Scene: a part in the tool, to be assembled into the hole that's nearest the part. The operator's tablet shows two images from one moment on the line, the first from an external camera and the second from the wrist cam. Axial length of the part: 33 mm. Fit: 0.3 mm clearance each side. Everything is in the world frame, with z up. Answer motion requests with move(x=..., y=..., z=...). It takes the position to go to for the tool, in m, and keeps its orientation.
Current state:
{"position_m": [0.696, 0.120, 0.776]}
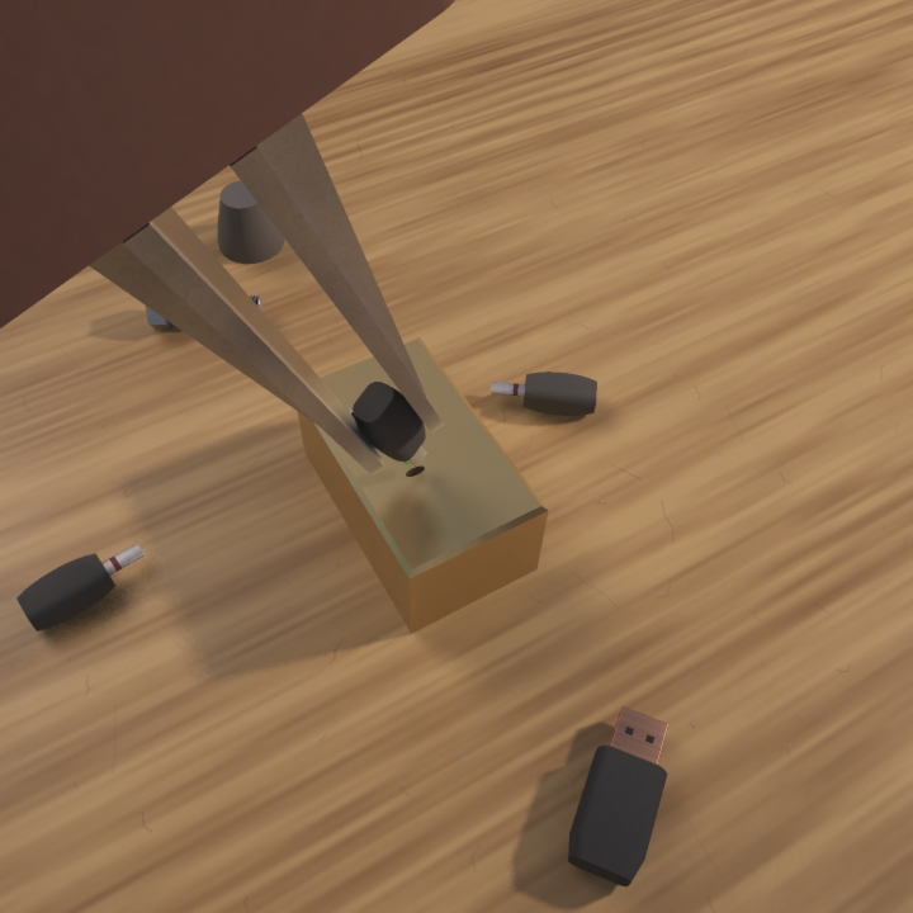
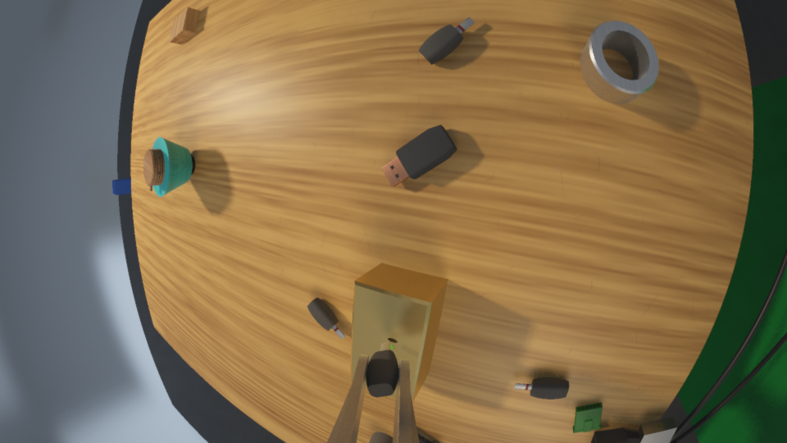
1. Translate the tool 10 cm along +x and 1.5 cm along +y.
move(x=0.796, y=0.135, z=0.776)

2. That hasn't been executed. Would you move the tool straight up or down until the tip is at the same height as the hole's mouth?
move(x=0.696, y=0.120, z=0.772)
